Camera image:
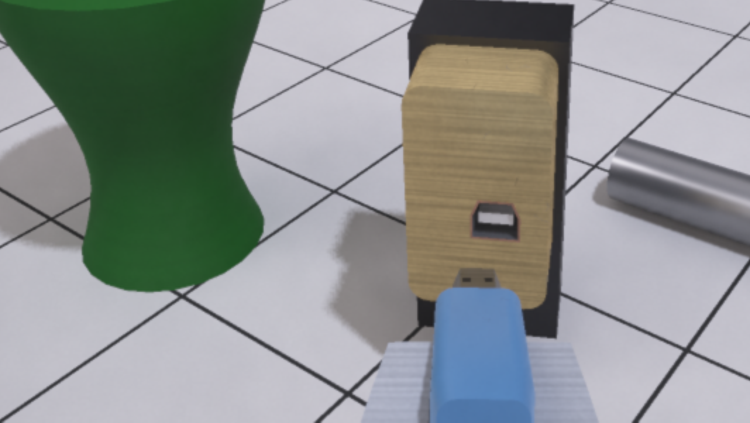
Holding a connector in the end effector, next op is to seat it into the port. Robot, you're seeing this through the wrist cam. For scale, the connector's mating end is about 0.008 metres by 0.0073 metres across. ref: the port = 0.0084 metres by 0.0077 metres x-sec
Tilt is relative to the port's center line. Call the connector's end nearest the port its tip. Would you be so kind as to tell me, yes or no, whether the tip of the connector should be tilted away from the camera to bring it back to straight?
No
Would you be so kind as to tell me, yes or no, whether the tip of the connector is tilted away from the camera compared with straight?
Yes
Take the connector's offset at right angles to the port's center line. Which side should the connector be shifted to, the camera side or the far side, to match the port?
The camera side, 1 mm.
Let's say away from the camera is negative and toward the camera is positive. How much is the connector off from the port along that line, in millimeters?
-1 mm
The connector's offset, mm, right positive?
-1 mm
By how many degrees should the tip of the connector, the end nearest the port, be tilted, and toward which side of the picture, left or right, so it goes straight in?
5° to the right
